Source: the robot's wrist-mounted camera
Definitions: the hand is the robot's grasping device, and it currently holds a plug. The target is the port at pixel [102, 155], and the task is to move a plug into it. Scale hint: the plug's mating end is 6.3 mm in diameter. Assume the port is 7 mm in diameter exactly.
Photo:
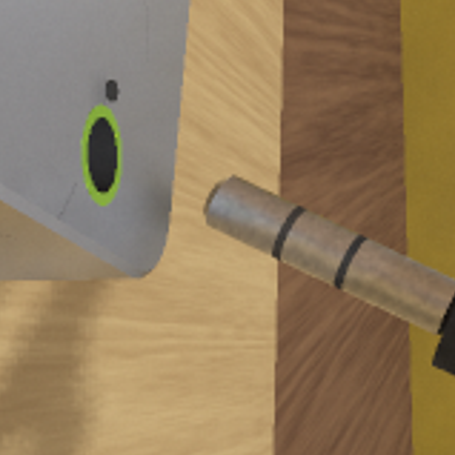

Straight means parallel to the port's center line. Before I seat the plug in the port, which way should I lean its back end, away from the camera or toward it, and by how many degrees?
Away from the camera, by 4 degrees.
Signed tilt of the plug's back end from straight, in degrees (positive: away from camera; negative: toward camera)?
-4°
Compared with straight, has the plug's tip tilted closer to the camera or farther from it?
Farther from the camera.
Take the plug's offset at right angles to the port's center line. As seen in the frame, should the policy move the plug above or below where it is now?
Above
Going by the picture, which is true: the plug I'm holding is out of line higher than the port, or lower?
lower
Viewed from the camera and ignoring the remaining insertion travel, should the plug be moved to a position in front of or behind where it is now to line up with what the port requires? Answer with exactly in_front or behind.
in_front
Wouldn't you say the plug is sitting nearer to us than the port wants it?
No
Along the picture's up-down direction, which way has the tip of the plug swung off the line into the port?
Upward
